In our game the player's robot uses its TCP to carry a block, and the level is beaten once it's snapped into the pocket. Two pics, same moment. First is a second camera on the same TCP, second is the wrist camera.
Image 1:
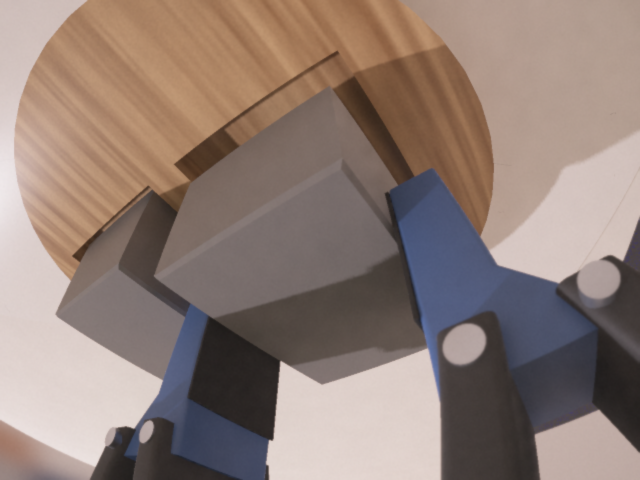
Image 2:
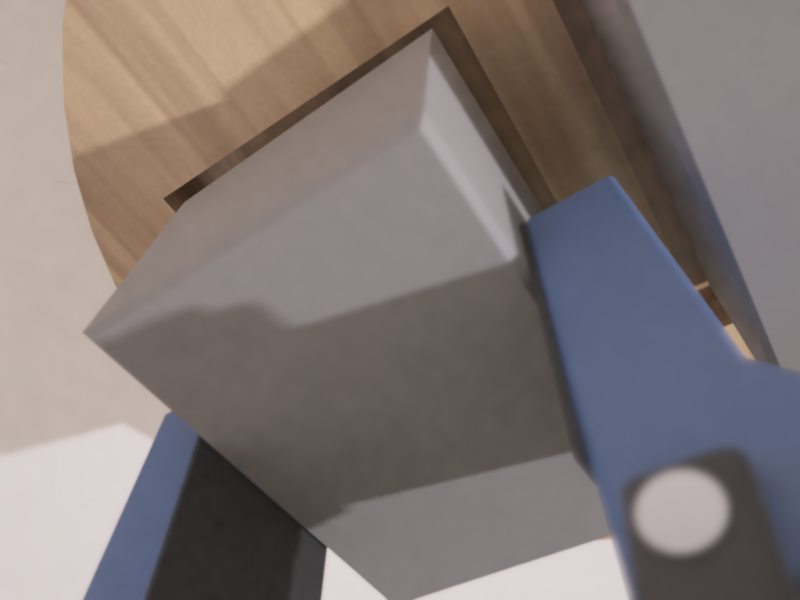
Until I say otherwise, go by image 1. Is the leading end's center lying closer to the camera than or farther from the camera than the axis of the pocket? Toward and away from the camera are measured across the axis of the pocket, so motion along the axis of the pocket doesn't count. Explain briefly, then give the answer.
Image 1: leading end at [322, 213], pocket at [321, 200]
Image 2: leading end at [416, 275], pocket at [416, 283]
Let g be the gap along the axis, d the offset away from image 1's camera, and s the offset to the right in image 1
s ≈ -0.1 mm
In image 1 it looks 3.3 mm out along the axis: 0.6 g + 0.8 d = 3.3
In image 2 it looks -1.1 mm out along the axis: 0.54 g - 0.84 d + 0.08 s = -1.1
Solving: g = 2.0 mm, d = 2.6 mm
=> farther

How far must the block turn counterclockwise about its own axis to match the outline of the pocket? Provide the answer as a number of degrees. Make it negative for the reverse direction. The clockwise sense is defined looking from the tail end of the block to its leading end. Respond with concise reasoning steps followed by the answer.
Across its leading end, its midline runs from [264, 245] to [388, 176]
Matched to the pocket, that would run from [263, 244] to [389, 178]
So it's rolled about 1° counterclockwise
=> -1

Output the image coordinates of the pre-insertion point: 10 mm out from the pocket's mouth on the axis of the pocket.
[323, 225]

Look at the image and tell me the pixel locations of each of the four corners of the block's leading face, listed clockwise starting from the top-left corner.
[195, 182], [328, 89], [430, 241], [318, 293]

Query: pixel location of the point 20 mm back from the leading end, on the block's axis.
[325, 268]

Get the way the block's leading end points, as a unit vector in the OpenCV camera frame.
[-0.03, -0.68, 0.73]

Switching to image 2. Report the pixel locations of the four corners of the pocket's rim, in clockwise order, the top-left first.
[162, 198], [448, 5], [643, 359], [397, 458]

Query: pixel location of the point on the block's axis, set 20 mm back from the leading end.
[409, 358]

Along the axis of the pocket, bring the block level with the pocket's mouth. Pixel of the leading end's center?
[416, 269]

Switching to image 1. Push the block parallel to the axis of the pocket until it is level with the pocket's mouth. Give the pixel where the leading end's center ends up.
[322, 208]

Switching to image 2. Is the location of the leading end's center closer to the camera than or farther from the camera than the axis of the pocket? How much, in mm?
2.6 mm closer
